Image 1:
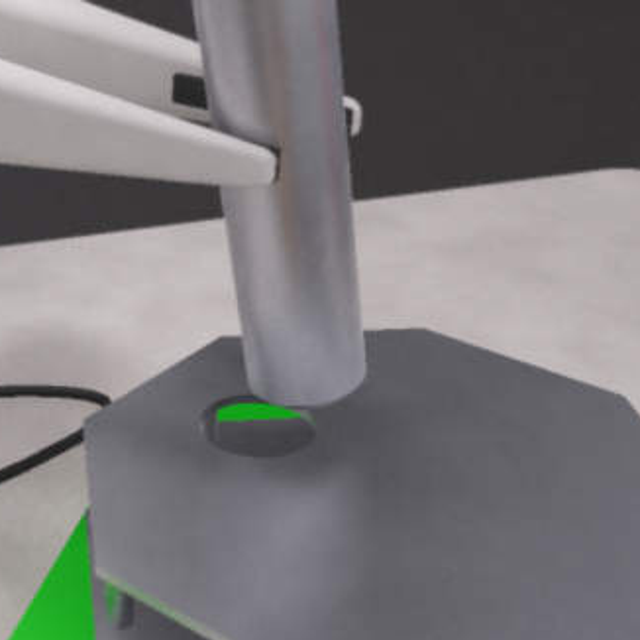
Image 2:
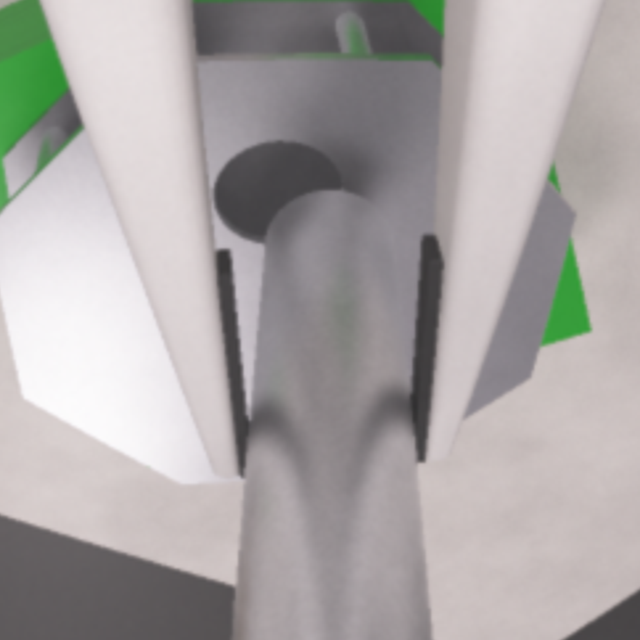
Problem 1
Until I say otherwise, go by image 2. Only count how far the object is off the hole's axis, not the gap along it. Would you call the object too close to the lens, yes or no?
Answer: No

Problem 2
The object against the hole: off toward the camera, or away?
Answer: away

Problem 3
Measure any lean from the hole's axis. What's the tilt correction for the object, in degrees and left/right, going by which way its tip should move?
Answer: 4.8° left

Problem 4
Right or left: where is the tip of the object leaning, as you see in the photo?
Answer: right

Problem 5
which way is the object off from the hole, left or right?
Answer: right

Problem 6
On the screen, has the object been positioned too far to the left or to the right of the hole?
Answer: It has been positioned too far to the right.

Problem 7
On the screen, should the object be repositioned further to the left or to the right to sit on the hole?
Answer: It should be repositioned further to the left.

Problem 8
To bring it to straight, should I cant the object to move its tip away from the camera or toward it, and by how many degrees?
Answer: Tip toward the camera, 9.1°

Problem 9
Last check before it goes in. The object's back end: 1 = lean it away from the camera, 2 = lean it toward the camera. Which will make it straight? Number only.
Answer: 1
